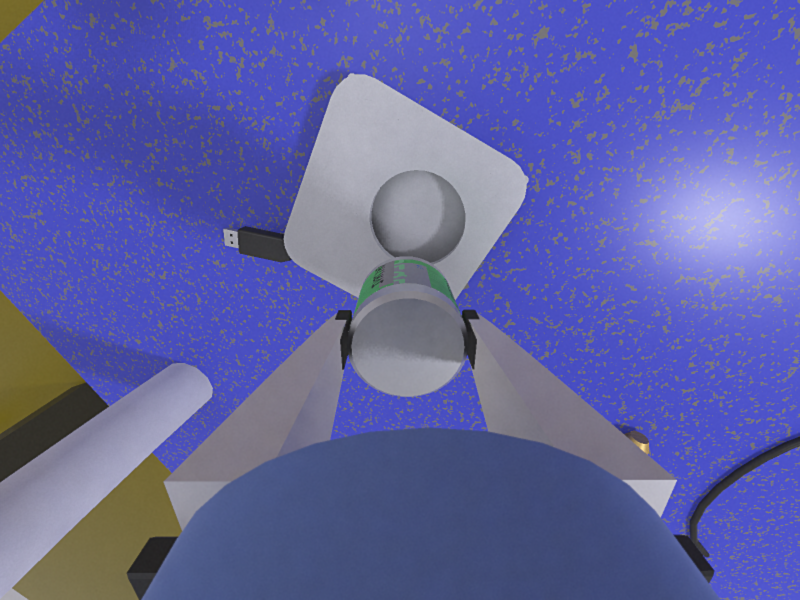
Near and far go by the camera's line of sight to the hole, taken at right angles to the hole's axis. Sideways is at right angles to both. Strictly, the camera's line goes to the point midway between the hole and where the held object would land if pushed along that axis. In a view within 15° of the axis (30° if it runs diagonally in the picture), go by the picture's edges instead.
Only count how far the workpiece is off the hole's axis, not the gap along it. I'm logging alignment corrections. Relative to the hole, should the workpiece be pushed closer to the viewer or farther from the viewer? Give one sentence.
It should be pushed closer to the viewer.
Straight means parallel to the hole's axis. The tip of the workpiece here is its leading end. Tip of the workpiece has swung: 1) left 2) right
1
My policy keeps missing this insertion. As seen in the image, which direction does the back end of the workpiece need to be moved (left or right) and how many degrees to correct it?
Left, 8 degrees
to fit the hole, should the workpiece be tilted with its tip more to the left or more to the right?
right
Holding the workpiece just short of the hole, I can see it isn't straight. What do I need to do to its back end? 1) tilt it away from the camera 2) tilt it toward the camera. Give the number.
1
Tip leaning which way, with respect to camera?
Away from the camera.
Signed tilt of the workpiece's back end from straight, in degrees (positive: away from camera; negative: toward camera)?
-7°
